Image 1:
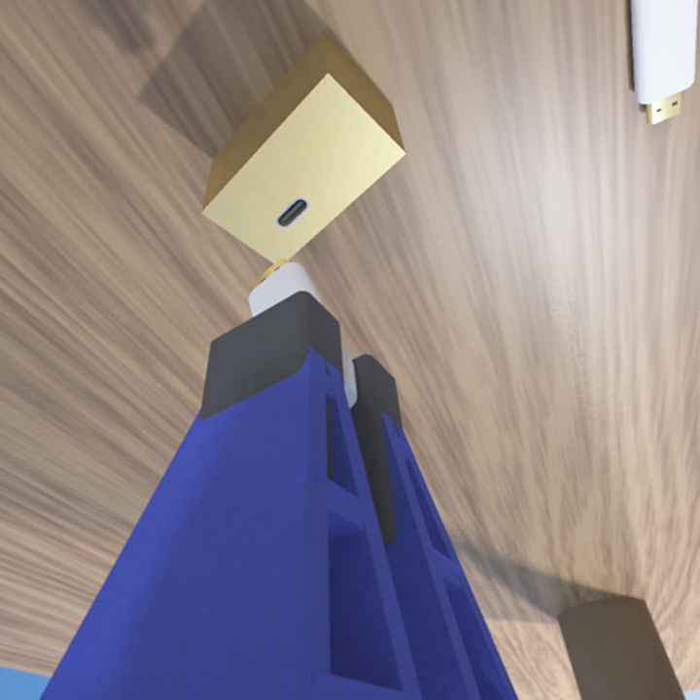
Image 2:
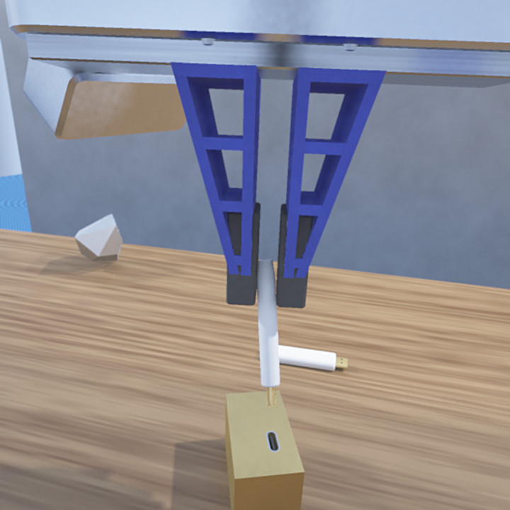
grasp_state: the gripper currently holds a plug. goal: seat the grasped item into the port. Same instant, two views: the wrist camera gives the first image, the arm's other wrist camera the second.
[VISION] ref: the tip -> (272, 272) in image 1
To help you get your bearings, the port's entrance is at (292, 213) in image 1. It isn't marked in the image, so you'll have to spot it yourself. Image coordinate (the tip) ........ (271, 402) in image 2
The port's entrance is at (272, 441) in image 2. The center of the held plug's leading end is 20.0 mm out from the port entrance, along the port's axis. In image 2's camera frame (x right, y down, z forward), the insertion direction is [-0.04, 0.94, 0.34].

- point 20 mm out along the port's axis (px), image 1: (291, 268)
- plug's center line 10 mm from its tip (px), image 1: (280, 293)
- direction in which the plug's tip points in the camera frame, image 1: [-0.28, -0.53, 0.80]
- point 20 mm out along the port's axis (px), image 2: (275, 394)
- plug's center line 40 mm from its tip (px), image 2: (266, 281)
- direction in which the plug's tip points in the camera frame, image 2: [0.04, 1.00, 0.02]
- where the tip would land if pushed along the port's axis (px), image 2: (268, 449)
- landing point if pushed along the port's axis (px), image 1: (274, 217)

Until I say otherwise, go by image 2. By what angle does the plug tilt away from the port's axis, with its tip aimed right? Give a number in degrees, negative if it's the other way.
6

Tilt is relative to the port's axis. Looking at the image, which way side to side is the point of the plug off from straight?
Right

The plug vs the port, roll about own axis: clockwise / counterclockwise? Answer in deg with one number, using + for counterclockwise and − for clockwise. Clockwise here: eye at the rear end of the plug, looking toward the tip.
-11

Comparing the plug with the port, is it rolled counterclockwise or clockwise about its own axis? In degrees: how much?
clockwise, 11 deg

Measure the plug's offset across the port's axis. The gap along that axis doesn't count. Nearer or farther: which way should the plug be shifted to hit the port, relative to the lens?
Farther

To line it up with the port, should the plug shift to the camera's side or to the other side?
the other side

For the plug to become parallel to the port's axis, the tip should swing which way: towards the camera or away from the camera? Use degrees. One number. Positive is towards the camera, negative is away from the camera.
-18

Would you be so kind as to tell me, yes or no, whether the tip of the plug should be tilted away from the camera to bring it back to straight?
Yes

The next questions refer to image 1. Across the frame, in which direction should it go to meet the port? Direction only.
right

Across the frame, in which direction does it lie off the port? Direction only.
left

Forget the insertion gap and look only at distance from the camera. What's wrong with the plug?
Too far from the camera.

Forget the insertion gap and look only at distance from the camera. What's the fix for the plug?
Move it toward the camera.
